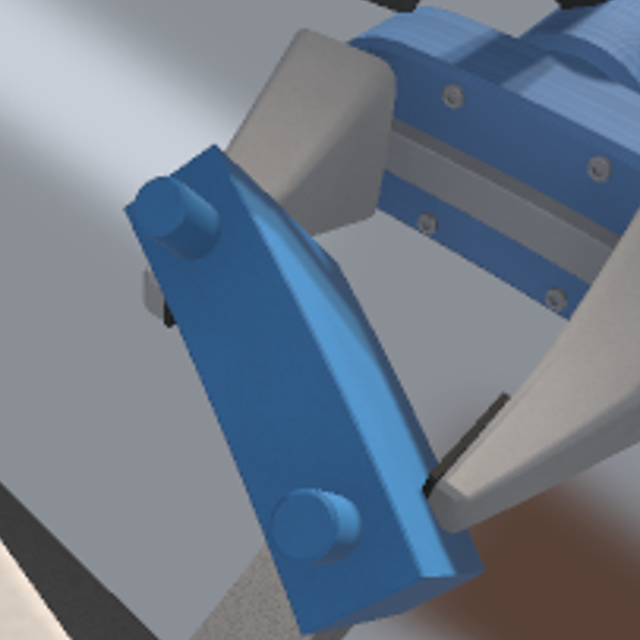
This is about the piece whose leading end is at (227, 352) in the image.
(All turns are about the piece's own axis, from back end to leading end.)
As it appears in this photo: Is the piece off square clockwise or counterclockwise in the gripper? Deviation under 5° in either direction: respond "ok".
Clockwise
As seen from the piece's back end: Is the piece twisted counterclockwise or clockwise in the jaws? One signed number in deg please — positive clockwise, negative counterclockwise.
-28
